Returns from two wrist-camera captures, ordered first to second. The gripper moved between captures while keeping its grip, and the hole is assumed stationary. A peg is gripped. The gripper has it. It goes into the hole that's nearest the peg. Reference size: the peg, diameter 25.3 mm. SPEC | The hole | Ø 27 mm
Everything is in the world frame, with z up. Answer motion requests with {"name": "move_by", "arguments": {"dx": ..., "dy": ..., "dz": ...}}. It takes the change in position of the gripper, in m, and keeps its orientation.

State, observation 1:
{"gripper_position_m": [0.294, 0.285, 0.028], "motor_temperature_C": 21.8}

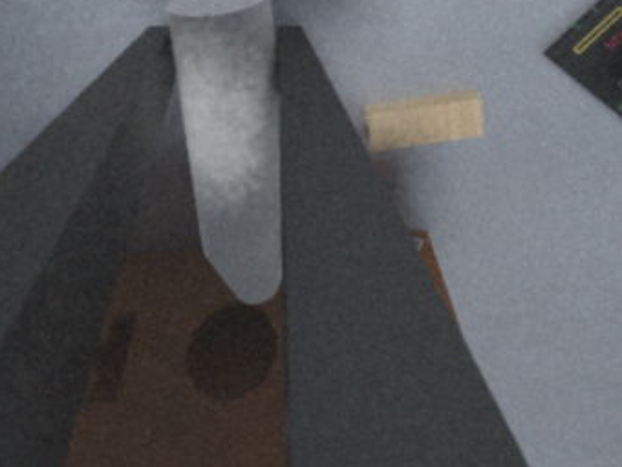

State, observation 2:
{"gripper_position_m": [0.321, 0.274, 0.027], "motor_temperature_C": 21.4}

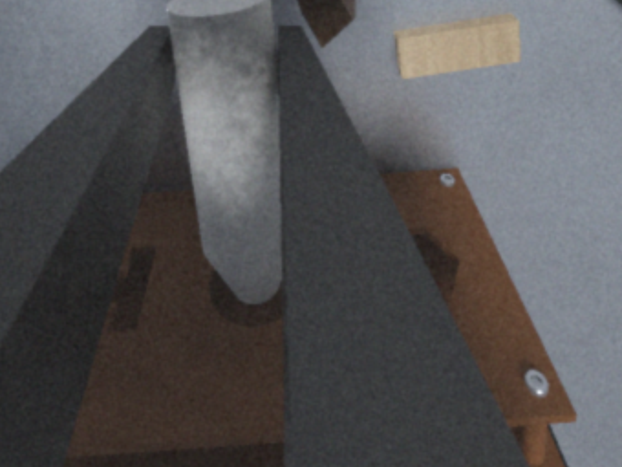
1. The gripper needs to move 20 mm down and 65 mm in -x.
{"name": "move_by", "arguments": {"dx": -0.065, "dy": 0.000, "dz": -0.020}}

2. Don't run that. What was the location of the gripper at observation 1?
[0.294, 0.285, 0.028]
